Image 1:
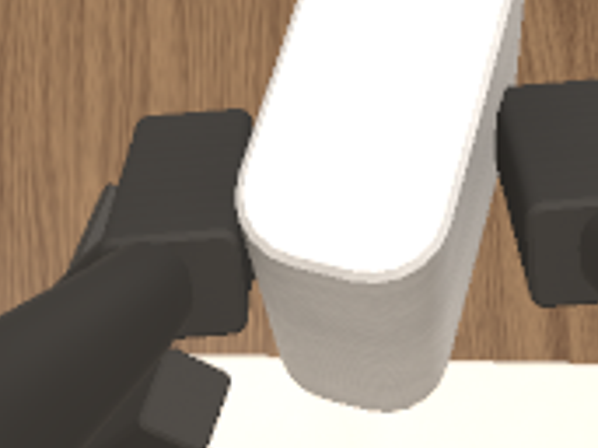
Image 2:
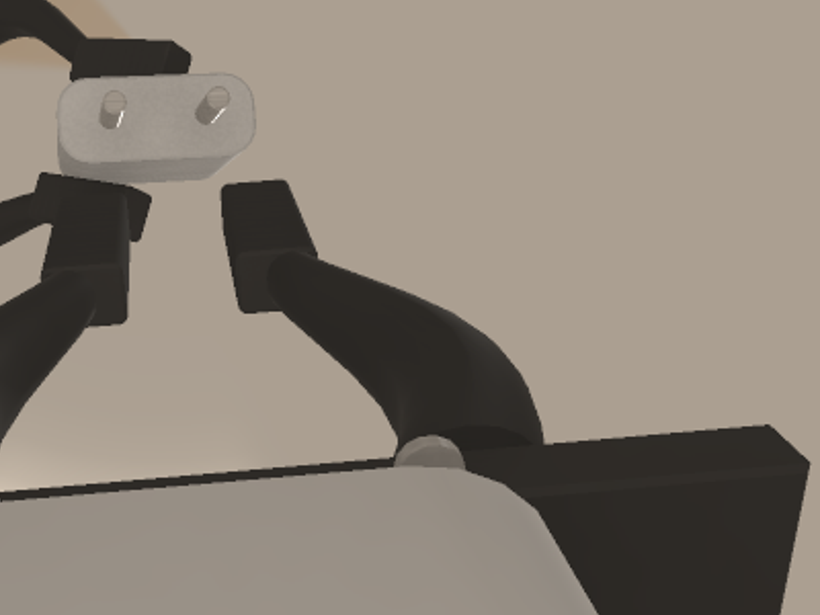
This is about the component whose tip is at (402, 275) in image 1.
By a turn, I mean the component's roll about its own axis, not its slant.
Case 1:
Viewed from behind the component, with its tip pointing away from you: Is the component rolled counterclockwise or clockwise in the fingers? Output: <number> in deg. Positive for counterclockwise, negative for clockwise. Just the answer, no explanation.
-20
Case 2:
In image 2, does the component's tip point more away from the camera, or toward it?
toward
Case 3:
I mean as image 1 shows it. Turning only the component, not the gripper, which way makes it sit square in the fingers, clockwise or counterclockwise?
counterclockwise
